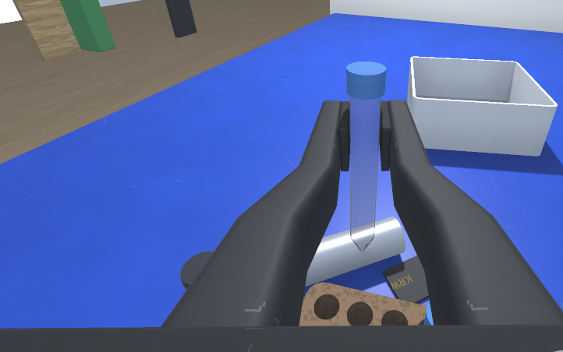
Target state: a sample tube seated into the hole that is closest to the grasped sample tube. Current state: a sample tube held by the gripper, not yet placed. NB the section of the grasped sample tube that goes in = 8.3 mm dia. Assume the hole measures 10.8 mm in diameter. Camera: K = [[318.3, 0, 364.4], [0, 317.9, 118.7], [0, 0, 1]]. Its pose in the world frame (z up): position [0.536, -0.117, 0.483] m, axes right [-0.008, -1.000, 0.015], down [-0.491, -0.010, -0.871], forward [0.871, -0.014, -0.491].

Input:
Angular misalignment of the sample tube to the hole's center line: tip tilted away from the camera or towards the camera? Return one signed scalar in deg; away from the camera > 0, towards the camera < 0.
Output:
0

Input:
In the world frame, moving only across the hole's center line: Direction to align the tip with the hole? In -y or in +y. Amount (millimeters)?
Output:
0 mm

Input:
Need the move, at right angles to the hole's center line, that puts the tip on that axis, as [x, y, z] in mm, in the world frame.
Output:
[-0.8, 0.4, 0.0]

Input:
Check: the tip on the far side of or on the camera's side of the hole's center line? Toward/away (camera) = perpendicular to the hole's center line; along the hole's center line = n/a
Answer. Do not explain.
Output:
far side

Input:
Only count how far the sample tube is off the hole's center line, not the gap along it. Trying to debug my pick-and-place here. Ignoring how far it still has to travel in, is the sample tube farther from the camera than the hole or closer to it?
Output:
Farther

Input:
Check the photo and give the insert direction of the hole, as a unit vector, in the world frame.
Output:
[0.00, 0.00, -1.00]

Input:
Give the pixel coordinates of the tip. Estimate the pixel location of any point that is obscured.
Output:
(361, 249)

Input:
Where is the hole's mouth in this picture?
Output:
(359, 314)

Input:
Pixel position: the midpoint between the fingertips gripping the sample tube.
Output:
(364, 120)

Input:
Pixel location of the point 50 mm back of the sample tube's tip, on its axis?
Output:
(364, 128)

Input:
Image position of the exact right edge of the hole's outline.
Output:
(373, 314)

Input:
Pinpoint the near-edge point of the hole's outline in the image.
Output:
(359, 328)

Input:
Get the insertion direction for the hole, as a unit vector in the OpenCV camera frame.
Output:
[-0.02, 0.87, 0.49]

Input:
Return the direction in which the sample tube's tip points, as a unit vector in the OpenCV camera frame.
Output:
[-0.02, 0.87, 0.49]

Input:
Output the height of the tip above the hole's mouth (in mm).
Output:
40 mm

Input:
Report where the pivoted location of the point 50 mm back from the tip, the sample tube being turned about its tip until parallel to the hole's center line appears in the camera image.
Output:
(363, 128)

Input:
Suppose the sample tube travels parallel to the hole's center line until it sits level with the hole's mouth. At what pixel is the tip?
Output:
(360, 312)
